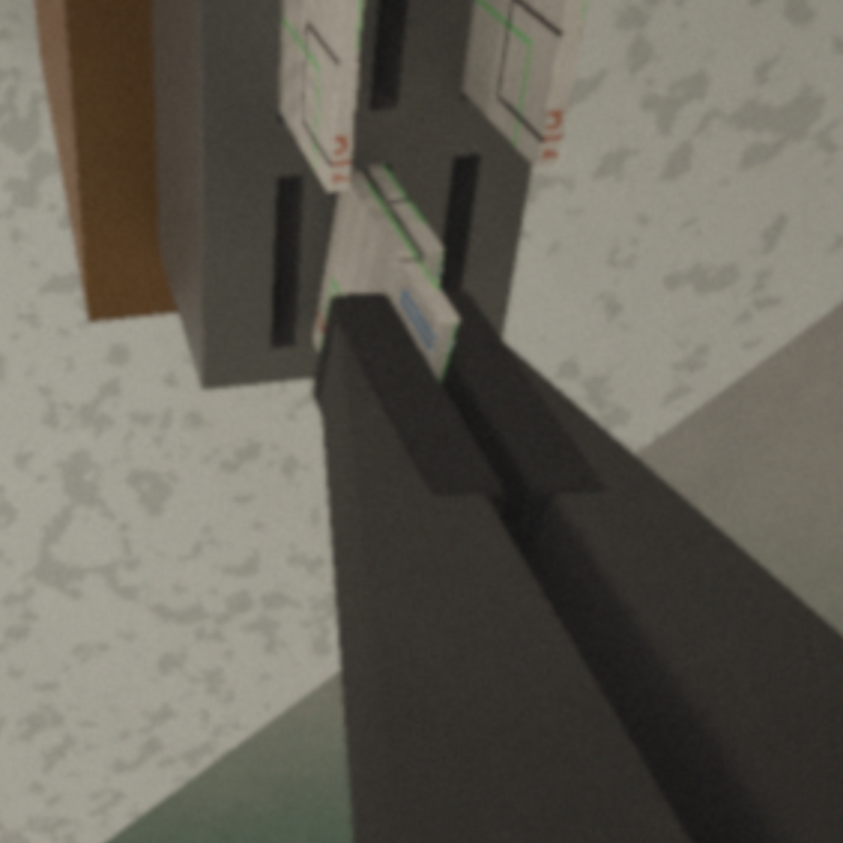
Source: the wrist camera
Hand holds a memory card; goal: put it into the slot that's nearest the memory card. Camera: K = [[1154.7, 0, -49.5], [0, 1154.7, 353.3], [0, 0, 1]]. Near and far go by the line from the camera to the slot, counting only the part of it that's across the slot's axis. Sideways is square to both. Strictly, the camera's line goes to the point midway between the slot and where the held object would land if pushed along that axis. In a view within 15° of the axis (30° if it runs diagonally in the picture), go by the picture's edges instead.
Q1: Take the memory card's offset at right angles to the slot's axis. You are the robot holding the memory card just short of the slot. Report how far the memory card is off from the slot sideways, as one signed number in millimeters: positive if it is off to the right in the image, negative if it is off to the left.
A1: +5.6 mm
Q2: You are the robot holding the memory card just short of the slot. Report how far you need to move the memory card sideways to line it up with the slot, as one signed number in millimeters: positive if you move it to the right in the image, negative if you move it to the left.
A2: -5.6 mm
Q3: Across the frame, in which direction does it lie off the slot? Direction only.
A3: right
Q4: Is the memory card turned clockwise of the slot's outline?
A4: Yes.
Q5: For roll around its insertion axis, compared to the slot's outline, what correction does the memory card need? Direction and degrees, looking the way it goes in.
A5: Counterclockwise 5.6°
